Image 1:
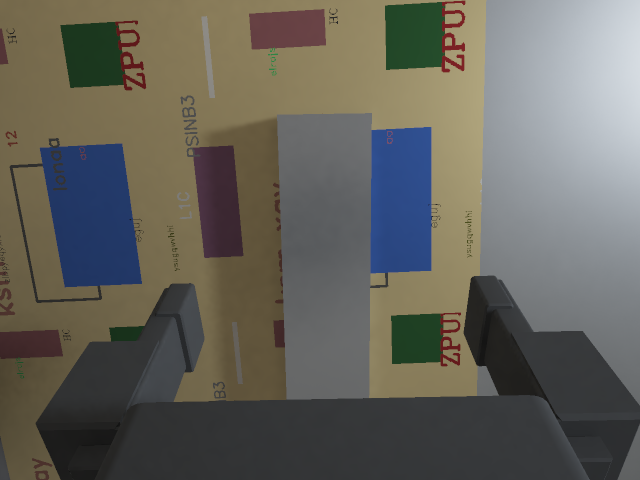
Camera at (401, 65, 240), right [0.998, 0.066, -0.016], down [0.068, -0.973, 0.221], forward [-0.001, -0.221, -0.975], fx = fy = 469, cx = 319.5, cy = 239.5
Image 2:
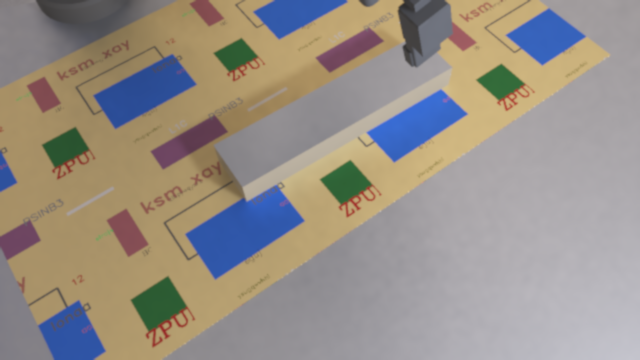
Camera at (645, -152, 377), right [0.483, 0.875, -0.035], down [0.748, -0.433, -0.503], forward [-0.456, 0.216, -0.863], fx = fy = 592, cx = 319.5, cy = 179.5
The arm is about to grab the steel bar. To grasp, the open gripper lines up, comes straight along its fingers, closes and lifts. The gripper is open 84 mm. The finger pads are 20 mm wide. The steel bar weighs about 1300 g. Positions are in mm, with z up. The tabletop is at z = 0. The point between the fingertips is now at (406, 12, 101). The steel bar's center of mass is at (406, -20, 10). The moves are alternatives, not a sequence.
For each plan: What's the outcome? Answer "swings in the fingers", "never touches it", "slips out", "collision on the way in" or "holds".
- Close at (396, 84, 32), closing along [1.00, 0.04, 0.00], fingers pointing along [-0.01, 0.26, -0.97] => never touches it
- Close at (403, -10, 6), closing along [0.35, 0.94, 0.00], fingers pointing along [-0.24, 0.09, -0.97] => collision on the way in
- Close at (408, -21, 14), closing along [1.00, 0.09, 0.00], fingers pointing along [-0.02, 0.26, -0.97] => holds
